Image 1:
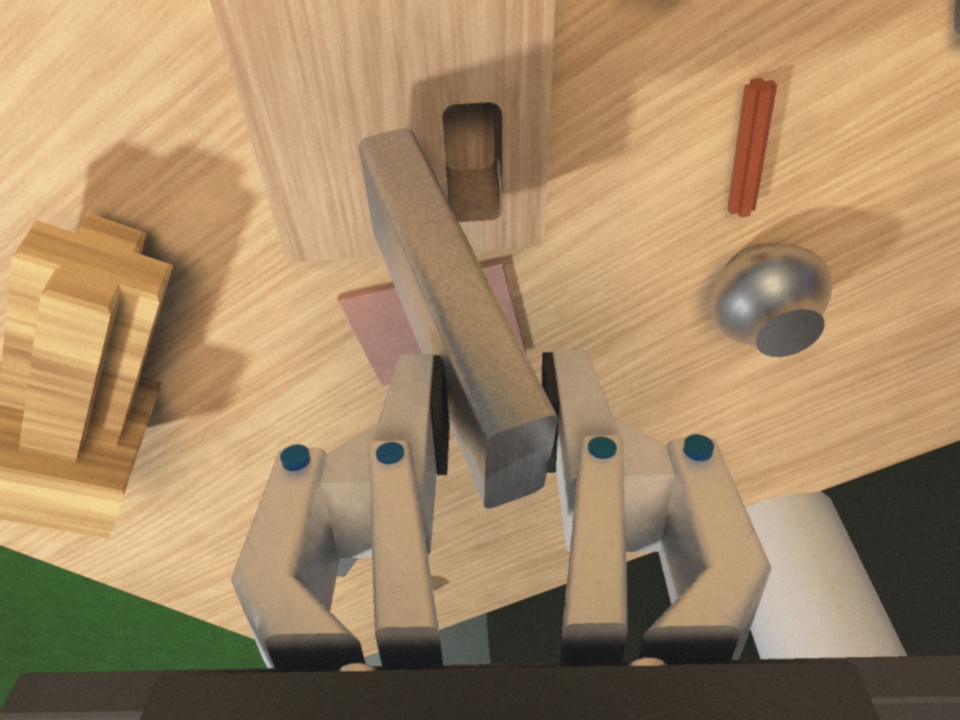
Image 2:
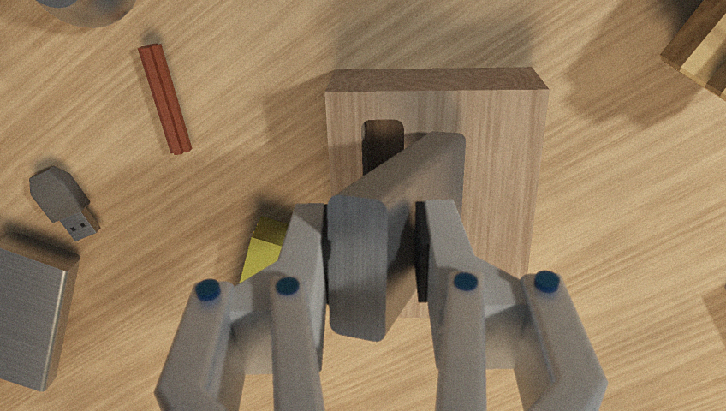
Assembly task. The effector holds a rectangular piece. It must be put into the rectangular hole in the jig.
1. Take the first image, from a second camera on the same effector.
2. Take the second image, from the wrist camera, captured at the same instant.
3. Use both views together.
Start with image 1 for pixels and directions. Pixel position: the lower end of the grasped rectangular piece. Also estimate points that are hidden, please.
x=392, y=187
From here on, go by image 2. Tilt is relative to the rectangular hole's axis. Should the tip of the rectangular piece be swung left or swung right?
It should be swung left.
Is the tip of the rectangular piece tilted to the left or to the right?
The tip is tilted to the right.
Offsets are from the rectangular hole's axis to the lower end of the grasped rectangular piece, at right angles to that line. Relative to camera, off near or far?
Far
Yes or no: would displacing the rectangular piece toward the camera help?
Yes
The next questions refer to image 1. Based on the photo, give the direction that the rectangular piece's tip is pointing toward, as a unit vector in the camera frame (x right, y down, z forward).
[-0.36, -0.78, 0.52]
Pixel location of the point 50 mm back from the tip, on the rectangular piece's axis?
x=462, y=342
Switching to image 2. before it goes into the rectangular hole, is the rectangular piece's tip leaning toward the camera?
no
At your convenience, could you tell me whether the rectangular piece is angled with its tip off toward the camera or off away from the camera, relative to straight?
Away
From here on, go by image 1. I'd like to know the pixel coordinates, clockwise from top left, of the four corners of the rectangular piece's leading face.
x=357, y=138, x=413, y=125, x=422, y=228, x=374, y=240
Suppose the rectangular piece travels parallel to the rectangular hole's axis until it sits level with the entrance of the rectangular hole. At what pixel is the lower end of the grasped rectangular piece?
x=393, y=167
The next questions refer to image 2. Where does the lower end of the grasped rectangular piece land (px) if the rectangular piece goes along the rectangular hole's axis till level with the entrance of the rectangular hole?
x=442, y=168
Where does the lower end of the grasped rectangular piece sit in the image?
x=443, y=180
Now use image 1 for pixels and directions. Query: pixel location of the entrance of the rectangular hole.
x=474, y=166
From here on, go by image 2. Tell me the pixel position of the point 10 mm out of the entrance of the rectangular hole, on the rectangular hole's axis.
x=382, y=177
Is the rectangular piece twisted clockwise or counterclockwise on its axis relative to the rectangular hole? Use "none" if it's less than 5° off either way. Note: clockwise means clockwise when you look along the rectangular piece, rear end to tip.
none
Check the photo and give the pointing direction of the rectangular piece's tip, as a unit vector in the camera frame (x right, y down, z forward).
[0.35, -0.28, 0.89]
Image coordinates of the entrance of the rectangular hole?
x=383, y=165
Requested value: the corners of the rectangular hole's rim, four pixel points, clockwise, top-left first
x=360, y=119, x=404, y=119, x=403, y=208, x=363, y=208
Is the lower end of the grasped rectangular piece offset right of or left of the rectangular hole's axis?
right
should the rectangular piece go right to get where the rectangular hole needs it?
no
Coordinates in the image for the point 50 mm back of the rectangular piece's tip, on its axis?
x=399, y=226
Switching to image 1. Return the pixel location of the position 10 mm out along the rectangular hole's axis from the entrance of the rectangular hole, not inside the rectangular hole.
x=476, y=187
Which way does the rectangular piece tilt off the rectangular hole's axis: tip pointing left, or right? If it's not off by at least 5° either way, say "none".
left
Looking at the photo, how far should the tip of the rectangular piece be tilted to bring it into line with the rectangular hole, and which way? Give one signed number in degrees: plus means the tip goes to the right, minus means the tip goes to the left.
17.0°
